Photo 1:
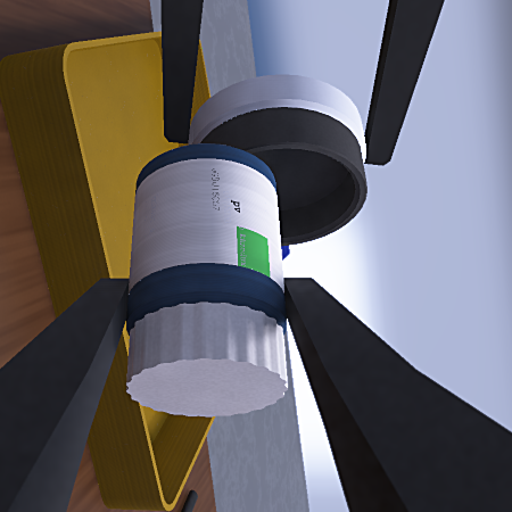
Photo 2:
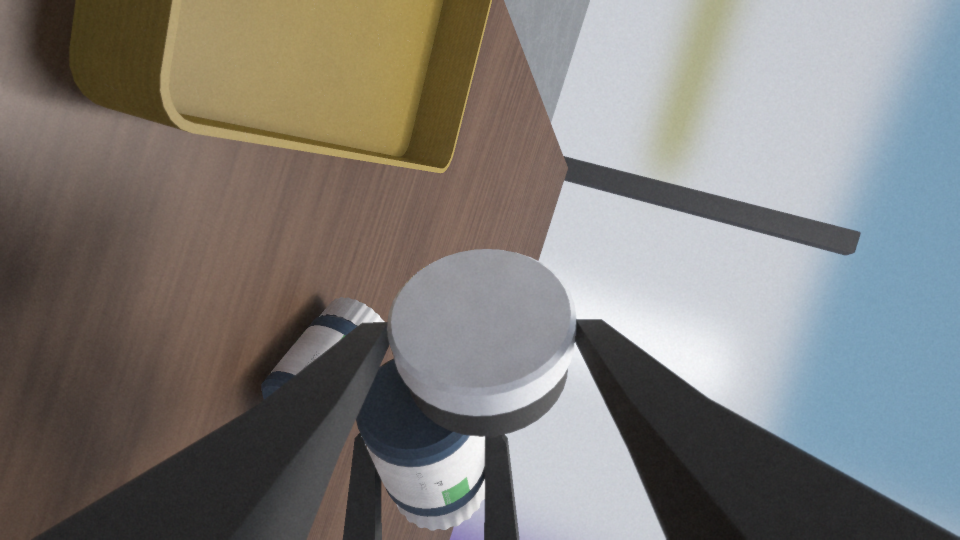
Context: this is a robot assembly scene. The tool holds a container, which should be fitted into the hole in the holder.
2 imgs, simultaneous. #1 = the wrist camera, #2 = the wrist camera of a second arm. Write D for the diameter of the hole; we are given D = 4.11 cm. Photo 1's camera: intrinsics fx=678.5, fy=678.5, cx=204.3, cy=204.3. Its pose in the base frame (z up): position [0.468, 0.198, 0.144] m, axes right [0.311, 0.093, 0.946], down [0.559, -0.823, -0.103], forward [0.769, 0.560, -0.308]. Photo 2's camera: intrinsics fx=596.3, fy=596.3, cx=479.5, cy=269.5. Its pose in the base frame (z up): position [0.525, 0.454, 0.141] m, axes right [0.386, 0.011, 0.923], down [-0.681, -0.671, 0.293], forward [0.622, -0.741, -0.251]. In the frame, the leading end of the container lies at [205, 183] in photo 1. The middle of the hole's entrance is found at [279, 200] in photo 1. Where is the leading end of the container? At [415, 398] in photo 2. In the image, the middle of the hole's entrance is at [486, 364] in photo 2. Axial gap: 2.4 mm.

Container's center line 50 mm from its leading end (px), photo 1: [206, 368]
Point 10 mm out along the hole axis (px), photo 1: [281, 231]
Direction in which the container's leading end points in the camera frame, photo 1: [0.00, -0.81, 0.58]
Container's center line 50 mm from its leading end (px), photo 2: [438, 475]
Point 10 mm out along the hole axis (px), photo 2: [489, 383]
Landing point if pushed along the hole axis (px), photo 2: [414, 393]
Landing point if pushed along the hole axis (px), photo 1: [205, 176]
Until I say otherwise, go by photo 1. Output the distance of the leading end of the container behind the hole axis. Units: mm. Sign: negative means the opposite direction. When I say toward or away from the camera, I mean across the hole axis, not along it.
-12.1
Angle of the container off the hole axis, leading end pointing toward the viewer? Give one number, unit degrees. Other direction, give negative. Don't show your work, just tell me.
0
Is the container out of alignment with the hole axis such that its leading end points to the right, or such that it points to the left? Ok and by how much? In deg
0°
